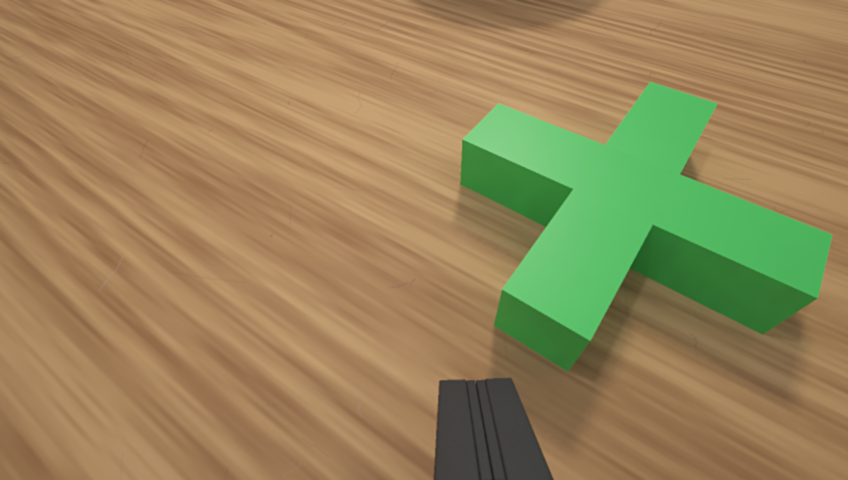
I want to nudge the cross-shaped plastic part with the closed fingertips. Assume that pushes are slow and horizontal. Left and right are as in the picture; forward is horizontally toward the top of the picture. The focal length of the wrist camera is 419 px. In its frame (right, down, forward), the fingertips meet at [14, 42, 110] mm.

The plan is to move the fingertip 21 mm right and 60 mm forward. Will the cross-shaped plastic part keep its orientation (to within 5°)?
No

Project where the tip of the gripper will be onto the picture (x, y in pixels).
[522, 217]

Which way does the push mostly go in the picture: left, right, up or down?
up

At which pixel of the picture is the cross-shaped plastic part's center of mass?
[615, 205]
